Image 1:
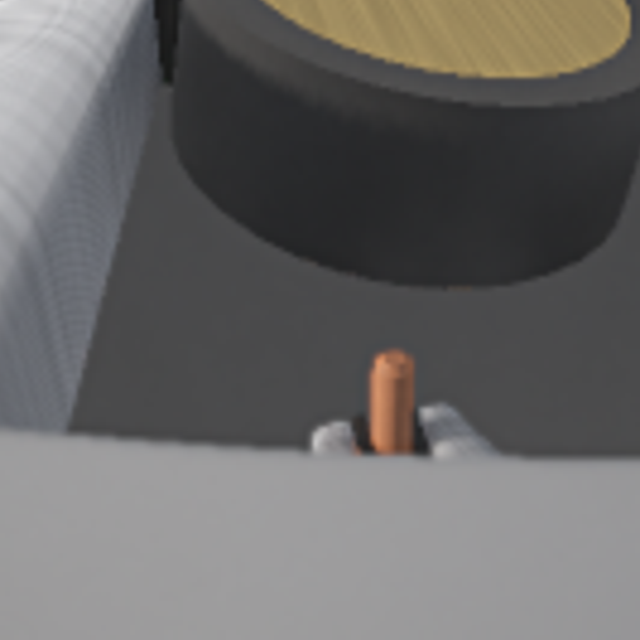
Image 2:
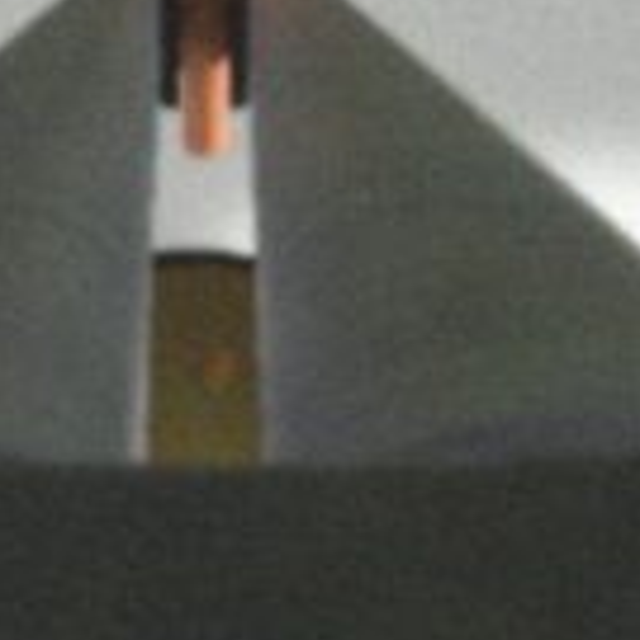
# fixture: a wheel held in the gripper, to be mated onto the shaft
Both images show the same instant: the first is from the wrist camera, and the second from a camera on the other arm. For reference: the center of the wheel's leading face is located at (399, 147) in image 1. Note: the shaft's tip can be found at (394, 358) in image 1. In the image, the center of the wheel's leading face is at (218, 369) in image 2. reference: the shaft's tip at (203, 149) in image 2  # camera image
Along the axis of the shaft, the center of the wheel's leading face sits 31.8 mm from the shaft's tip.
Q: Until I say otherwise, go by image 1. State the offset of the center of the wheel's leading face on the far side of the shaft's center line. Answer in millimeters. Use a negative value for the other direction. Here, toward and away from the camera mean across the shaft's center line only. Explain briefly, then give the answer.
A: Image 1: leading end at (399, 147), shaft at (394, 358)
Image 2: leading end at (218, 369), shaft at (203, 149)
Let g be the gap along the axis, d the offset away from image 1's camera, and s the offset to the right in image 1
s ≈ 0.1 mm
In image 1 it looks 19.5 mm out along the axis: 0.75 g + 0.67 d = 19.5
In image 2 it looks 27.0 mm out along the axis: 0.72 g - 0.67 d + 0.2 s = 27.0
Solving: g = 31.6 mm, d = -6.3 mm
Answer: -6.3

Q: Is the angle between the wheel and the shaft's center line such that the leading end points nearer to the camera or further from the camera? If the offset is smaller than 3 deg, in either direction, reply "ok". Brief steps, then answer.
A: If it were straight, the wheel would be seen about 58° from end-on
It's seen about 58° from end-on
Its back end leans 58 - 58 = 0°
Answer: ok

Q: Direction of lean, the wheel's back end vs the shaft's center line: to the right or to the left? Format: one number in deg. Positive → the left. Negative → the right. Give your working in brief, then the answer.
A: Leading end at (399, 147)
10 mm back along its center line: (419, 53)
If it were straight, that would be at (402, 51)
The difference has a component of 17.6 px to the right
At about 11.18 px/mm, that's 17.6 / 11.18 = 1.6 mm
Its back end leans asin(1.6 / 10) = 9° that way, so its leading end points to the left
Answer: -9
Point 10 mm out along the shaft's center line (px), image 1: (395, 288)
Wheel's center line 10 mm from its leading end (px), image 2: (205, 415)
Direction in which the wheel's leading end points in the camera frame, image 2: [0.15, -0.80, -0.59]
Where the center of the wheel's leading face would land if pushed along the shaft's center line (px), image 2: (220, 191)
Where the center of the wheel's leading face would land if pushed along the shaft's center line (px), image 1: (394, 396)

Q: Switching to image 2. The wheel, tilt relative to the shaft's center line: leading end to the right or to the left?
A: Right

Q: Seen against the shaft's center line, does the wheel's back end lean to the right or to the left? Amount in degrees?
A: Left, 9 deg
